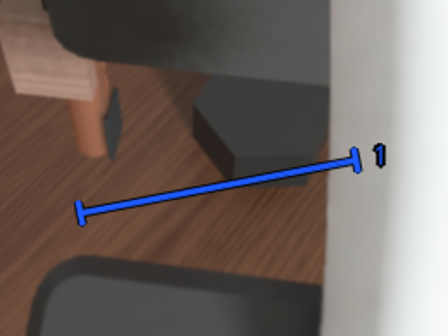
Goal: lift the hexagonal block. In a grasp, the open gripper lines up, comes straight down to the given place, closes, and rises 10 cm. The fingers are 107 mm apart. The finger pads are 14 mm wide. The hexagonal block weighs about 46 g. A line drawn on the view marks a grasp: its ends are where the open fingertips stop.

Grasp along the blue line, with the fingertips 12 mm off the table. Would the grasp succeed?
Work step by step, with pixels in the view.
Open fingertips: [80, 213] and [355, 160]
Way in: clear.
The fingers overlap it by 10 mm from their tips.
They only catch its edge, so the first finger pushes it aside.
Answer: No
